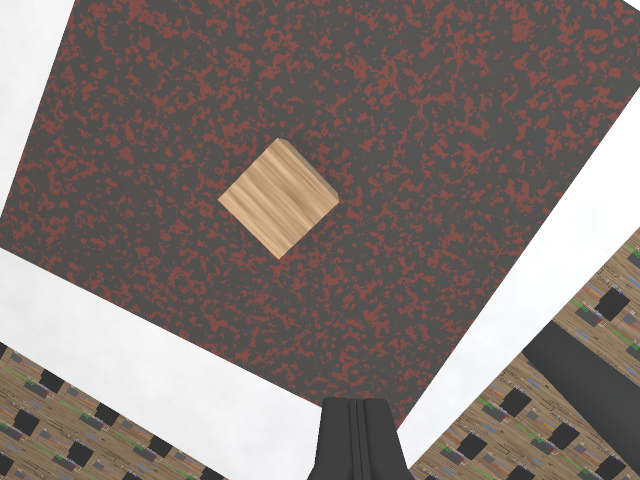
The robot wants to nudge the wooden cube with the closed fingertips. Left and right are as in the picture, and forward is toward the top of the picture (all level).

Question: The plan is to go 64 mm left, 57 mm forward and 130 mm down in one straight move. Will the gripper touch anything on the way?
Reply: Yes.
